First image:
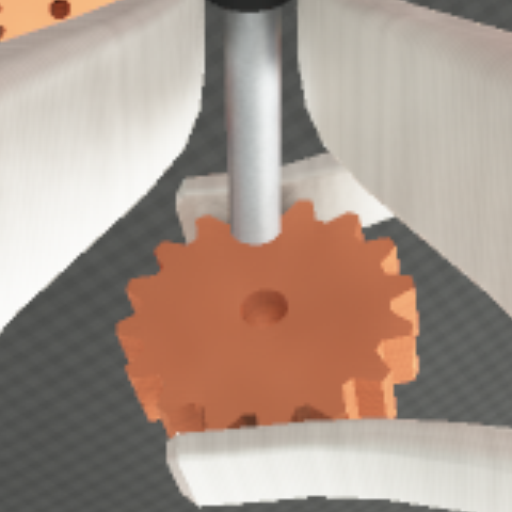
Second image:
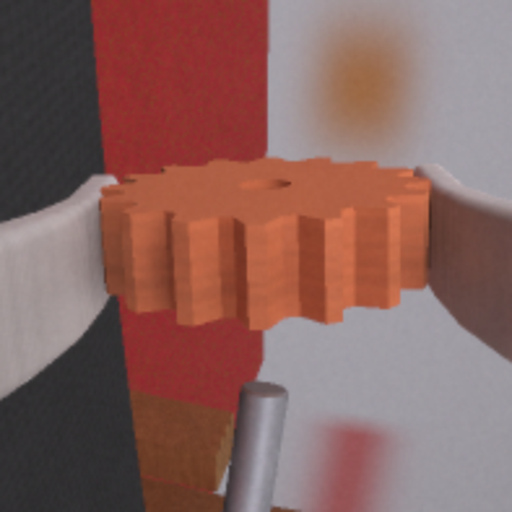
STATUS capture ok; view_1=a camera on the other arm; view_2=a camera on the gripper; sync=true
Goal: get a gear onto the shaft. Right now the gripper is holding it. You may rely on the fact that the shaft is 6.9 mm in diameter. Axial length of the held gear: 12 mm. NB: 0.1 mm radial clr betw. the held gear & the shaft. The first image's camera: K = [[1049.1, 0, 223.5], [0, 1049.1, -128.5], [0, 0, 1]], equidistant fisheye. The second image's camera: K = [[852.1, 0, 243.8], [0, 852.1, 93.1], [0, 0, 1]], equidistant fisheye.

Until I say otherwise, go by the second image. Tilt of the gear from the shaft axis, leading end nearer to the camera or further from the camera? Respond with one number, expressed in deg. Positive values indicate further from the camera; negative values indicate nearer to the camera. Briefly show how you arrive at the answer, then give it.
If it were straight, the gear would be seen about 81° from end-on
It's seen about 73° from end-on
Its back end leans 81 - 73 = 8° nearer to the camera, so its leading end points further from the camera
So: 8
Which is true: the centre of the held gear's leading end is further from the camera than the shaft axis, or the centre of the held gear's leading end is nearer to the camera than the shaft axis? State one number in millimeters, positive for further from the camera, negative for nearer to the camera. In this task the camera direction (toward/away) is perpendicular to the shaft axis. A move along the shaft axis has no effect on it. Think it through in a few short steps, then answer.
The second image: leading end at [267, 271], shaft at [265, 387]
The first image: leading end at [264, 308], shaft at [255, 230]
Let g be the gap along the axis, d the offset away from the second image's camera, and s the offset to the right in the second image
s ≈ -1.9 mm
In the second image it looks 15.6 mm out along the axis: 0.96 g + 0.28 d = 15.6
In the first image it looks 1.0 mm across the axis (right is positive): -1.0 d + 0.04 s = 1.0
Solving: g = 16.6 mm, d = -1.1 mm
So: -1.1
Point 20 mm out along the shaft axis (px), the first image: [257, 333]
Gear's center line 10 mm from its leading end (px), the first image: [273, 345]
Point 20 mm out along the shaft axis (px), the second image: [285, 248]
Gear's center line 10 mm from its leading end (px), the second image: [265, 200]
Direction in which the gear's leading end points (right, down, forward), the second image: [0.04, 1.00, 0.09]
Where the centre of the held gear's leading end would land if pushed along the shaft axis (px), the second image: [250, 387]
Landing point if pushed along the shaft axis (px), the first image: [262, 221]
